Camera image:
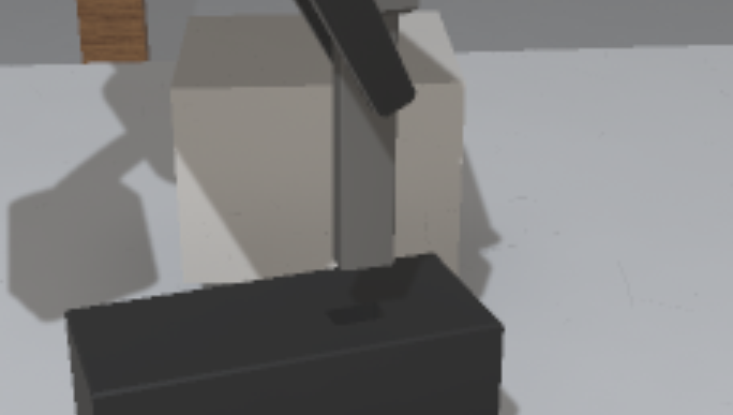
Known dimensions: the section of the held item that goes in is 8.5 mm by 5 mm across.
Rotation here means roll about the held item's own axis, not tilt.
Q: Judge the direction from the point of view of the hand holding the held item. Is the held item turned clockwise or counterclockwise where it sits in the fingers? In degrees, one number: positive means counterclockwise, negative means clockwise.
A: 0
